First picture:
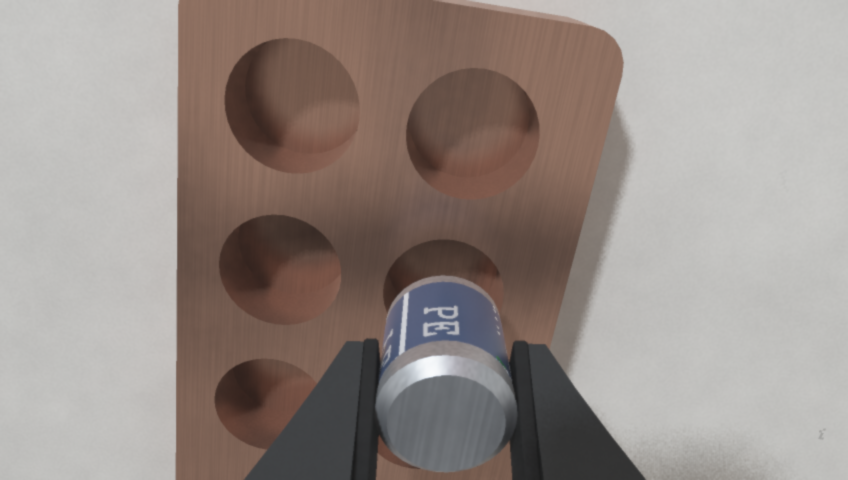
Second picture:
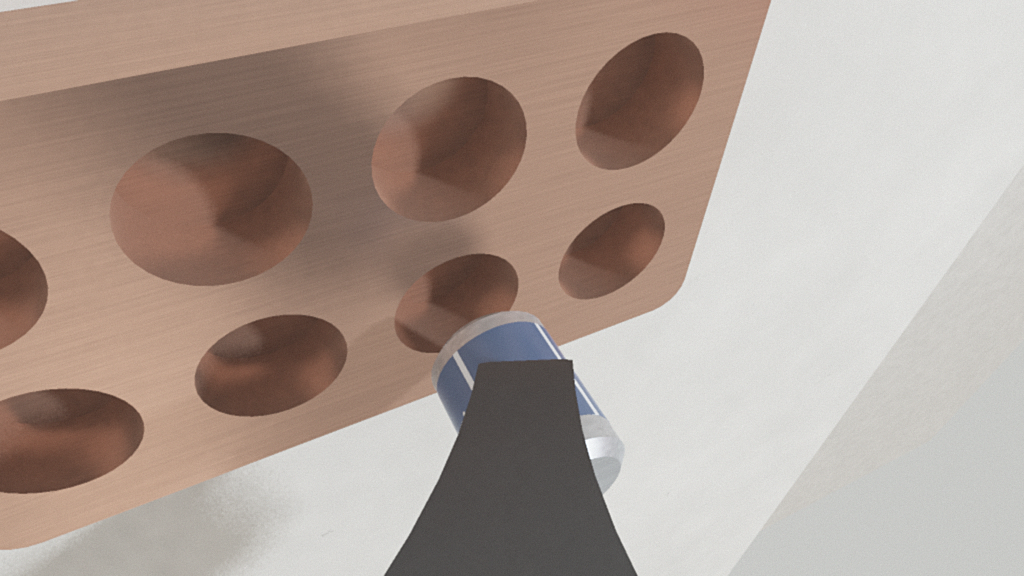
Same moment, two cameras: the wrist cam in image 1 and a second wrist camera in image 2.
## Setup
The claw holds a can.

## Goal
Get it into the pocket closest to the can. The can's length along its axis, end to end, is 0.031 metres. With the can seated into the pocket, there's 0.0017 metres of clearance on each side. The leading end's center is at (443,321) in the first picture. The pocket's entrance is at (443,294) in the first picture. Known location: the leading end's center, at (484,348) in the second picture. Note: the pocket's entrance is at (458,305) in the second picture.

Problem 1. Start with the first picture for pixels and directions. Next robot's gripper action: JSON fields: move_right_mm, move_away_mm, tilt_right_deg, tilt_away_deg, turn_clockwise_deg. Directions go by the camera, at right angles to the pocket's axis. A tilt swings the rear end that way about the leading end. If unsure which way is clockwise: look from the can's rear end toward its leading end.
{"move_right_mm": 0.2, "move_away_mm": 0.1, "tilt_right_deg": 0, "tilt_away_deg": 0, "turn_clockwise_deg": 0}
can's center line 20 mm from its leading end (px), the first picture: (444,382)
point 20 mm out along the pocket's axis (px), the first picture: (444,346)
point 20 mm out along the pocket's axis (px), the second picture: (505,385)
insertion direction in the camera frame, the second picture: [-0.44, -0.66, 0.61]
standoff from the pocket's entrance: 11 mm
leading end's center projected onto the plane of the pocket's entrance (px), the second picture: (459,305)
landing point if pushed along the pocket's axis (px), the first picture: (442,294)

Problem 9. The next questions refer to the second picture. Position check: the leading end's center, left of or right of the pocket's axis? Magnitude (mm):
0 mm
